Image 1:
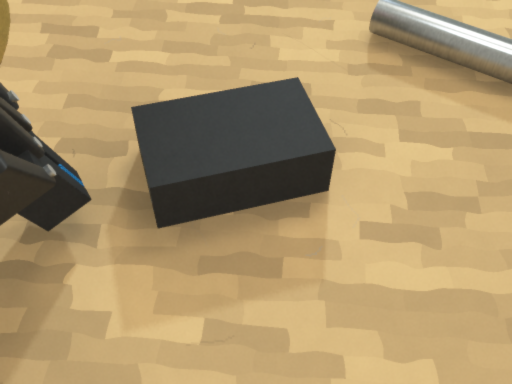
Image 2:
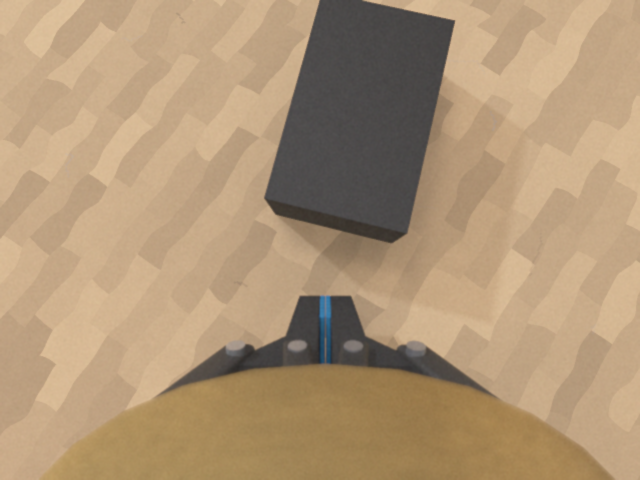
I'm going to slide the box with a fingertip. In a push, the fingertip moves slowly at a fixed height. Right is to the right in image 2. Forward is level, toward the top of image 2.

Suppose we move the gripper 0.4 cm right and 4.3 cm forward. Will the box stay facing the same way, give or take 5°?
Yes.

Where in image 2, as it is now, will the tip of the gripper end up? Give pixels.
(335, 204)
